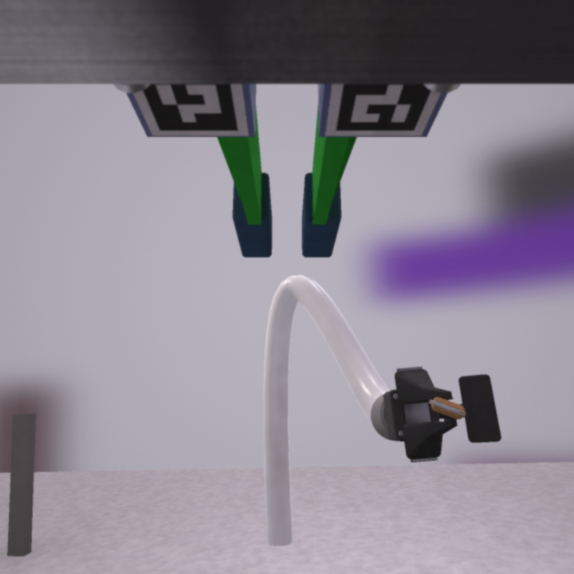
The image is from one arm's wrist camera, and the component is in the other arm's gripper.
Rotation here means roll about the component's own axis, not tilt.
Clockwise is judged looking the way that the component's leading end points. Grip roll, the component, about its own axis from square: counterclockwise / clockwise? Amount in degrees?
26.0 degrees counterclockwise
